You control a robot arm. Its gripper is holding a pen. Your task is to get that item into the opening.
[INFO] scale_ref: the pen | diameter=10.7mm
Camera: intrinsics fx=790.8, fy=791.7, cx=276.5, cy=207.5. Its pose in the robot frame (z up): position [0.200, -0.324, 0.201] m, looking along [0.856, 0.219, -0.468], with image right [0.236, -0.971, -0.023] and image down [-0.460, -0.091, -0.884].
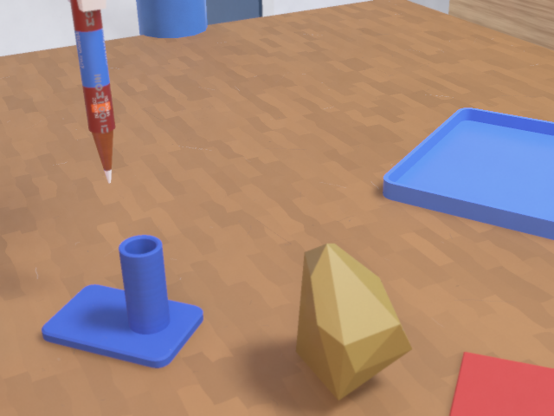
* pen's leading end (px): (109, 182)
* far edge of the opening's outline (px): (139, 237)
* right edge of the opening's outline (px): (156, 243)
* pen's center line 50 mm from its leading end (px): (93, 66)
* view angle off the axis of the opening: 60°
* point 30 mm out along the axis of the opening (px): (132, 176)
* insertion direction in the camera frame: [0.02, 0.88, 0.47]
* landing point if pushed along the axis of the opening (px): (113, 213)
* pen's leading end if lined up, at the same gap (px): (136, 212)
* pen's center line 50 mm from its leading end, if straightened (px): (93, 66)
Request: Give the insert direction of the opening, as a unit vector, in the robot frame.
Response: [0.00, 0.00, -1.00]
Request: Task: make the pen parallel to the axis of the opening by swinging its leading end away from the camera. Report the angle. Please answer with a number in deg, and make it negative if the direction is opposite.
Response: 0
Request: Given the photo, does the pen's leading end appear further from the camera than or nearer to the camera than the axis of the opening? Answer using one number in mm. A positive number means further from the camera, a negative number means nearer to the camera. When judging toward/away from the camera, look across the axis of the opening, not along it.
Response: 29.6
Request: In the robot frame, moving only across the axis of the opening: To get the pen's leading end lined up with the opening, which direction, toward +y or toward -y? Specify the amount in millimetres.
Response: -y, 21.3 mm
